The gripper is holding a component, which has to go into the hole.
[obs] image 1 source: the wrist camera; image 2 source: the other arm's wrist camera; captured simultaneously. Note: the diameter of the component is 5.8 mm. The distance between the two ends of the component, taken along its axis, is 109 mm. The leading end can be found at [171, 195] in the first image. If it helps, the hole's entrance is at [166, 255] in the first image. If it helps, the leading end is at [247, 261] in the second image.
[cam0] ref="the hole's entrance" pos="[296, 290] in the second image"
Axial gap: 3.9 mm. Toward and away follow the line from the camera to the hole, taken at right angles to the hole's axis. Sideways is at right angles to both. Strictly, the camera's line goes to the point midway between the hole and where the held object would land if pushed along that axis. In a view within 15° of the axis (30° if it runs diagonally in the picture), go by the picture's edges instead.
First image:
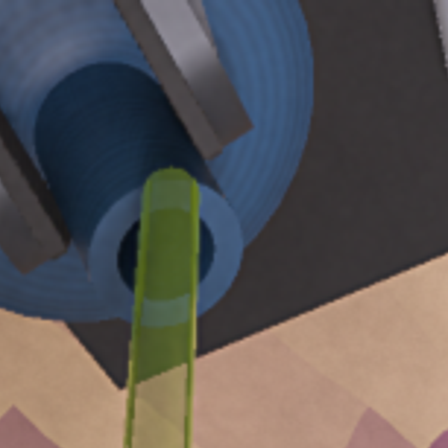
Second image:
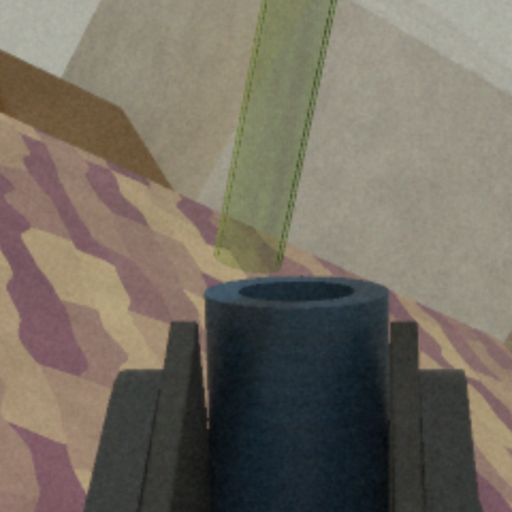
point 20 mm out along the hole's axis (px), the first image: [213, 348]
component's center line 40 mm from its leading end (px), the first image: [160, 402]
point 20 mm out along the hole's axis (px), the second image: [293, 59]
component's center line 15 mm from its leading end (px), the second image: [282, 83]
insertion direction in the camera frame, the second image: [0.00, 0.95, 0.31]
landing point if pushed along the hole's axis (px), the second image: [248, 306]
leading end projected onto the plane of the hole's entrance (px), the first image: [162, 178]
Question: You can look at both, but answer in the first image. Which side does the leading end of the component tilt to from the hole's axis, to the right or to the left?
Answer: right
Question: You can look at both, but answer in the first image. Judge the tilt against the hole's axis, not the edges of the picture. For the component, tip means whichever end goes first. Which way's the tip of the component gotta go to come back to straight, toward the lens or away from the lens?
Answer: Toward
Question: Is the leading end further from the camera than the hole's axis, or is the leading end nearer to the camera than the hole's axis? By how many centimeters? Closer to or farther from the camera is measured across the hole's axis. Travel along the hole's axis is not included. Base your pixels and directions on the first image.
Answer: nearer, 0.79 cm
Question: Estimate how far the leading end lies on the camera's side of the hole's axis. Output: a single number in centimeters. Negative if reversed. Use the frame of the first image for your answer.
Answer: 0.79
